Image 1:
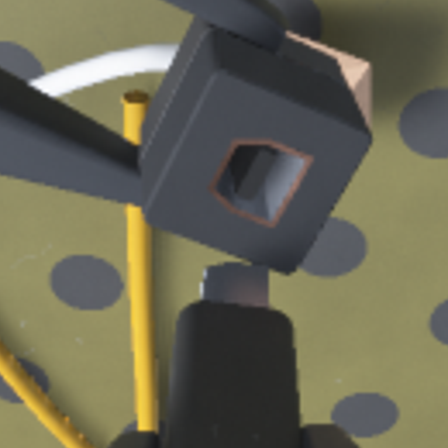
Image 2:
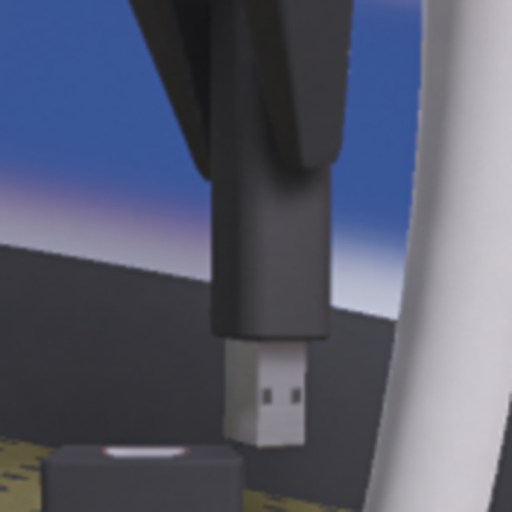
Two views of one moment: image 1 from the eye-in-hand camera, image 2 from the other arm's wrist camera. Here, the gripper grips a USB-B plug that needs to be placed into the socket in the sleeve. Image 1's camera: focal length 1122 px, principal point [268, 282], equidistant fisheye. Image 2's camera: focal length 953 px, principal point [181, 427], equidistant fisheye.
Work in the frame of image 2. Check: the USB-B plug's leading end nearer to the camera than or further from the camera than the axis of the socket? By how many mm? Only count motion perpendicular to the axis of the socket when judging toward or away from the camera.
further, 4.0 mm

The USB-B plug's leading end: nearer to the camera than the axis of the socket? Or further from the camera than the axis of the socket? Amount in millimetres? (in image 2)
further, 4.0 mm

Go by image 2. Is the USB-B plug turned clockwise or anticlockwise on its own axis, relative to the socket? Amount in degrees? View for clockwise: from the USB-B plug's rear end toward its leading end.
anticlockwise, 18°

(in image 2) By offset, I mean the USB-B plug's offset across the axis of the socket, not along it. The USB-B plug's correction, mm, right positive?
-14.0 mm

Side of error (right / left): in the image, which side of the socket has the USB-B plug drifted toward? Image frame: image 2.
Right

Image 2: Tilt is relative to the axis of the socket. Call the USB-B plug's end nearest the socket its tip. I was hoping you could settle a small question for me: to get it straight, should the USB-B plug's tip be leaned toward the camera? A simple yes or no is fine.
Yes
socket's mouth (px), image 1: [257, 179]
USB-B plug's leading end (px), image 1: [232, 290]
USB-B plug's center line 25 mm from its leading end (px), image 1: [231, 417]
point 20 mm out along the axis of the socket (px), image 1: [279, 273]
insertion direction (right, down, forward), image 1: [-0.12, -0.54, 0.83]
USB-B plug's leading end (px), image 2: [268, 441]
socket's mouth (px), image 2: [144, 451]
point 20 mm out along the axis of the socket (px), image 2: [144, 272]
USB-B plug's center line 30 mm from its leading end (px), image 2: [270, 180]
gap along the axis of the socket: 0.9 mm
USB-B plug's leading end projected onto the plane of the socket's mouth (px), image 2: [267, 449]
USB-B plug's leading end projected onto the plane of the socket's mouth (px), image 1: [231, 285]
